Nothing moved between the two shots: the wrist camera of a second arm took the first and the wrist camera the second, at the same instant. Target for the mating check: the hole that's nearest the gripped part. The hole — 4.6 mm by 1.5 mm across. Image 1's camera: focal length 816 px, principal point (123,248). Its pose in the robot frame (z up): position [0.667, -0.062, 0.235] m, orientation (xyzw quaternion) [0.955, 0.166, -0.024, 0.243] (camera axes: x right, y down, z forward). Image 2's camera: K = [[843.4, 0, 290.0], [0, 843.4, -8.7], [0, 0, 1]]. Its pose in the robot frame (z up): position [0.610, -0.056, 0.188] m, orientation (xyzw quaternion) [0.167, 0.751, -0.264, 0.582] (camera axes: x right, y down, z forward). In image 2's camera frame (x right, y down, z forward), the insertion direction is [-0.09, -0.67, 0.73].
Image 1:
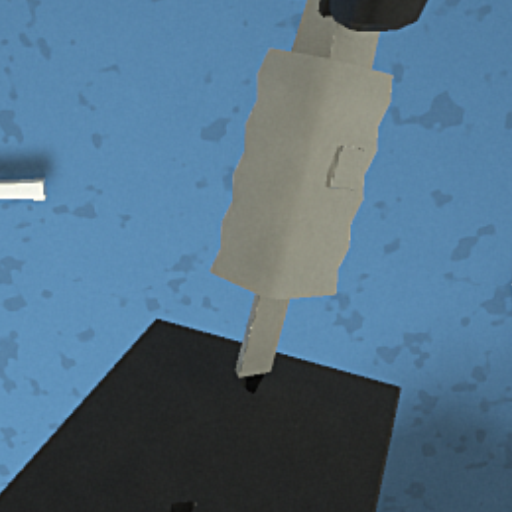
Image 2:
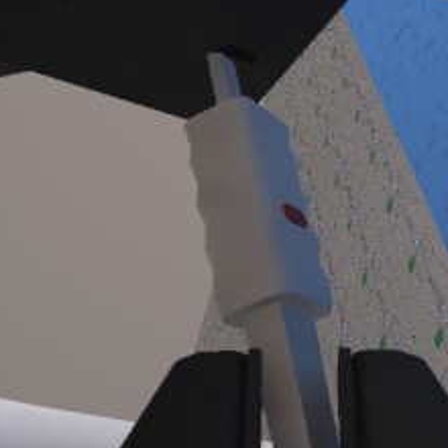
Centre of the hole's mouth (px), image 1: (252,378)
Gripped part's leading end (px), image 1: (250,371)
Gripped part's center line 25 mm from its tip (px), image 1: (327,76)
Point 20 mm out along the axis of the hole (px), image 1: (292,160)
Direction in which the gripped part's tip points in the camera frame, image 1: [-0.20, 0.95, 0.23]
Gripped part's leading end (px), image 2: (222,60)
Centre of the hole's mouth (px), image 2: (238,53)
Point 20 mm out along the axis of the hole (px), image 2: (248,221)
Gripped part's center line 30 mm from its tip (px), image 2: (289,363)
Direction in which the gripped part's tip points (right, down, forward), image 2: [-0.23, -0.75, 0.62]
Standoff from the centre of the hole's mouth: 2 mm
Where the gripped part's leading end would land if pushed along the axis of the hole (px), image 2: (221,47)
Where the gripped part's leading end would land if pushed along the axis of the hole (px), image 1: (246,389)
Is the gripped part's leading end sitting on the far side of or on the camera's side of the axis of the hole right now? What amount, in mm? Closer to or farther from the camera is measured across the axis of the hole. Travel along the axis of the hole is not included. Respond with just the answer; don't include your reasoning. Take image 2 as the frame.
Camera's side, 1 mm
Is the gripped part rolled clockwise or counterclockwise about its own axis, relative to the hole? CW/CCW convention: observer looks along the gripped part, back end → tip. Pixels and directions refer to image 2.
Clockwise
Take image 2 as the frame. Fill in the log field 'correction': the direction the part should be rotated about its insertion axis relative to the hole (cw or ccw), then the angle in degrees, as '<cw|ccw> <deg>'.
ccw 27
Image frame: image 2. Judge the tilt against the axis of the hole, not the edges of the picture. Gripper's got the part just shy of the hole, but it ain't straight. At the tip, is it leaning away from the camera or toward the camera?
Toward
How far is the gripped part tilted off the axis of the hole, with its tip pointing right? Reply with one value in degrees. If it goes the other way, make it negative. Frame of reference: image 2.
-8
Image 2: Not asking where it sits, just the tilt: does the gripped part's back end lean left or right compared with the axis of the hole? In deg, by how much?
Right, 8°
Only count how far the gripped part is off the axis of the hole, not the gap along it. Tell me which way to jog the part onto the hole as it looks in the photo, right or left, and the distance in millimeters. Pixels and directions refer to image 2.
Right, 2 millimeters
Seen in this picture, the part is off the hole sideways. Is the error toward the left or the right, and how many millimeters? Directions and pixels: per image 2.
Toward the left, 2 mm
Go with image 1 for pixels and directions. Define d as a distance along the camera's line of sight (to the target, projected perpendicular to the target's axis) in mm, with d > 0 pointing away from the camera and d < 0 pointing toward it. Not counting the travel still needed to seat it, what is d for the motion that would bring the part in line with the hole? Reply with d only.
2
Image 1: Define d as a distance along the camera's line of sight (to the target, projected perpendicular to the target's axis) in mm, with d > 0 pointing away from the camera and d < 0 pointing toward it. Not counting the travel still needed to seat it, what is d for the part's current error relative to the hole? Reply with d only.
-2
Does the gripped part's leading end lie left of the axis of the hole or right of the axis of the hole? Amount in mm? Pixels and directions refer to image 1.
0 mm
